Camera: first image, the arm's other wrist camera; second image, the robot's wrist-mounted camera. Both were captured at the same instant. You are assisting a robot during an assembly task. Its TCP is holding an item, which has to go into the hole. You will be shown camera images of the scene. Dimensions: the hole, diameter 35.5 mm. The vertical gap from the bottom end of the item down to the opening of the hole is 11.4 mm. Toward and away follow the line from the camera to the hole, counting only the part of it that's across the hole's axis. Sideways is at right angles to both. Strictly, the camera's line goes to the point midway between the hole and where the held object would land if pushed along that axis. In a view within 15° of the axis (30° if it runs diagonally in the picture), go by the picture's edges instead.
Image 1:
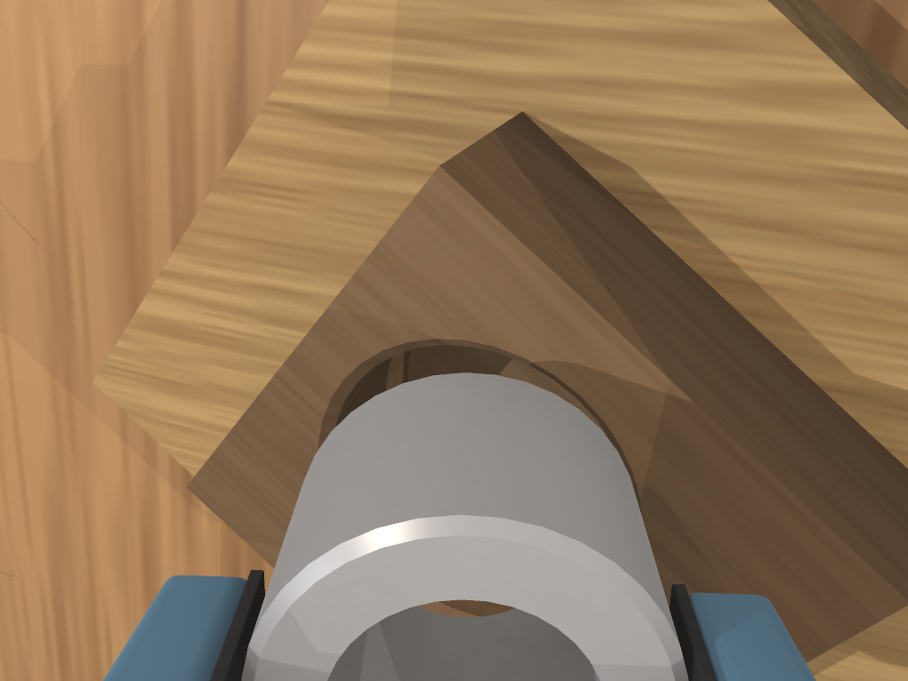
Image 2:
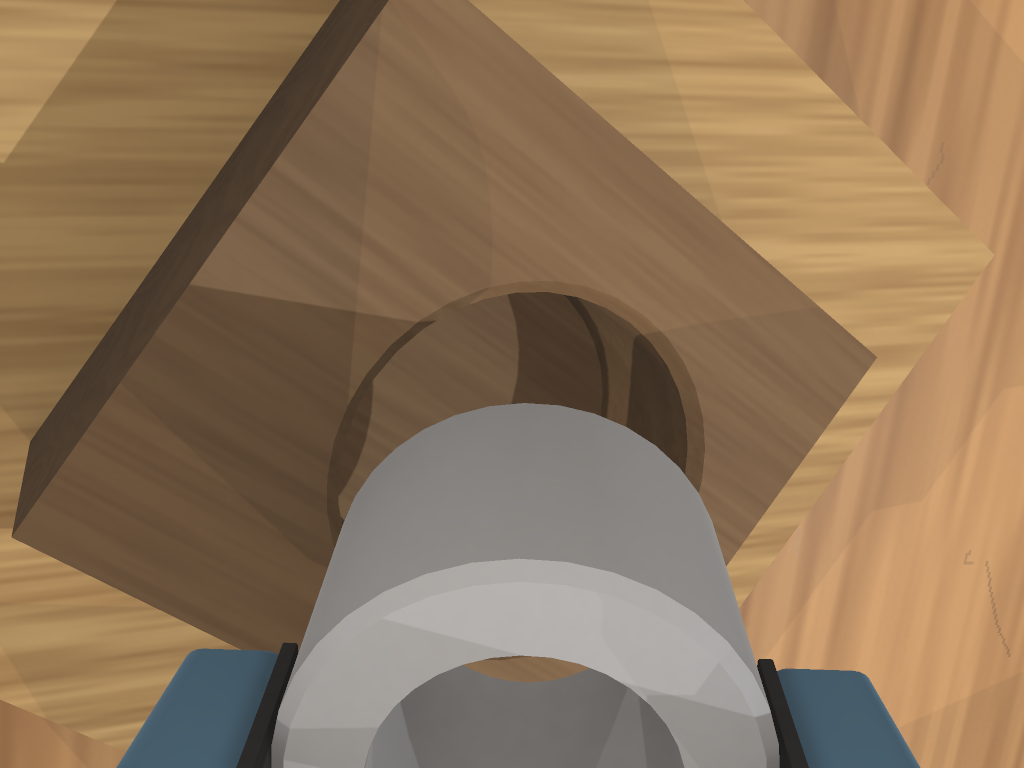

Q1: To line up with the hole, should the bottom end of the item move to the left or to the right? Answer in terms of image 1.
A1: Left

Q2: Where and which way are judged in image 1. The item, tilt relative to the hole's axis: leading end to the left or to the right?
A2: Left

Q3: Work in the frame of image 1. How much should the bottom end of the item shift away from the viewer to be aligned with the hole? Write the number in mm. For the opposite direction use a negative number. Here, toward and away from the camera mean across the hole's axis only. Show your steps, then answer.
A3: Image 1: leading end at (467, 528), hole at (470, 496)
Image 2: leading end at (527, 581), hole at (526, 478)
Let g be the gap along the axis, d the offset away from image 1's camera, and s the offset to the right in image 1
s ≈ 1.5 mm
In image 1 it looks 2.7 mm out along the axis: 0.64 g + 0.77 d - 0.01 s = 2.7
In image 2 it looks 6.1 mm across the axis (down is positive): -0.93 d + 0.37 s = 6.1
Solving: g = 11.4 mm, d = -6.0 mm
Final answer: 6.0

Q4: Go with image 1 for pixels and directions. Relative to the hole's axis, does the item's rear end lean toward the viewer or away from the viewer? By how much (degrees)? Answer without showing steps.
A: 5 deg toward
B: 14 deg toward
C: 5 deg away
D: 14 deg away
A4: B
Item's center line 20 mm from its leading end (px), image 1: (464, 667)
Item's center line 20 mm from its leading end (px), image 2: (525, 734)
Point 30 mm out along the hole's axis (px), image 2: (673, 625)
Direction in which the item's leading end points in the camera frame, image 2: [0.02, -0.36, 0.93]
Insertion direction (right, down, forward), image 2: [-0.33, -0.26, 0.91]
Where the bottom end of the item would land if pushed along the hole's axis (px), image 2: (486, 529)
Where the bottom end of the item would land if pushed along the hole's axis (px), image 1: (506, 468)
